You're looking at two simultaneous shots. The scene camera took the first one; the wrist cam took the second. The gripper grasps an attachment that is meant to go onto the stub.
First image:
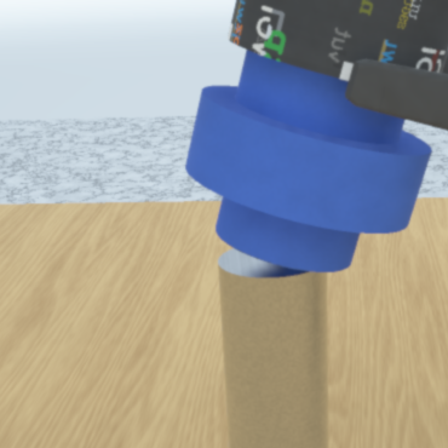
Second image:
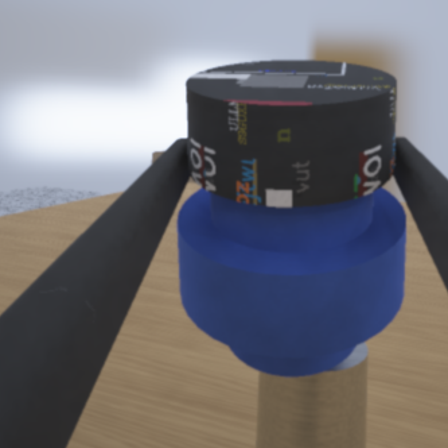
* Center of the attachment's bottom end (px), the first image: [283, 245]
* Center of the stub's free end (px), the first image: [272, 258]
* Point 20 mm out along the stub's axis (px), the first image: [269, 165]
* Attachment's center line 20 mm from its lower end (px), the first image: [308, 151]
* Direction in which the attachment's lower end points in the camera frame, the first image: [-0.23, 0.89, 0.40]
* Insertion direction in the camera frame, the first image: [0.04, 0.90, 0.43]
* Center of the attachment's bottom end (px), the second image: [292, 325]
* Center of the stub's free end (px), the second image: [313, 345]
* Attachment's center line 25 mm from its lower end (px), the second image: [291, 216]
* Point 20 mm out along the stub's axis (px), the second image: [316, 248]
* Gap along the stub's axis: 4 mm
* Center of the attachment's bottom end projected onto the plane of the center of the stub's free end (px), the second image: [291, 346]
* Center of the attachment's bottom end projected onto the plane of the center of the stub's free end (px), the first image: [283, 265]
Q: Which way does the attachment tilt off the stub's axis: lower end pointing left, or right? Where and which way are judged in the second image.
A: Right
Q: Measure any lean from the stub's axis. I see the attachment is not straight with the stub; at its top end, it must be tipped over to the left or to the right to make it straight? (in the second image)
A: It must be tipped to the right.
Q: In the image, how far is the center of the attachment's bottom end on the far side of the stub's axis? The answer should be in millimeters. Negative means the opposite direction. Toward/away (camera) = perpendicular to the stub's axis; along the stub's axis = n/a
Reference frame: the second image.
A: -1
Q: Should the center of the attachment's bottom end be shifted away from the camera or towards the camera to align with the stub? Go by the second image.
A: Away
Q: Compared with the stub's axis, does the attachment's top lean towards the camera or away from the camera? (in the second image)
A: Towards
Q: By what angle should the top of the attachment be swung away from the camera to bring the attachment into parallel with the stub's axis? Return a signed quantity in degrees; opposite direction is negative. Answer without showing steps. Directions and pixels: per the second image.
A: 16
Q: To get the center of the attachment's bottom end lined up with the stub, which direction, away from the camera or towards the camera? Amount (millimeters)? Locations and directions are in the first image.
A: 4 mm away
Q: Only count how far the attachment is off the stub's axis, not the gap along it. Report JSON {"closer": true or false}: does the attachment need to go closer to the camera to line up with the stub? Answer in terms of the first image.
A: {"closer": false}
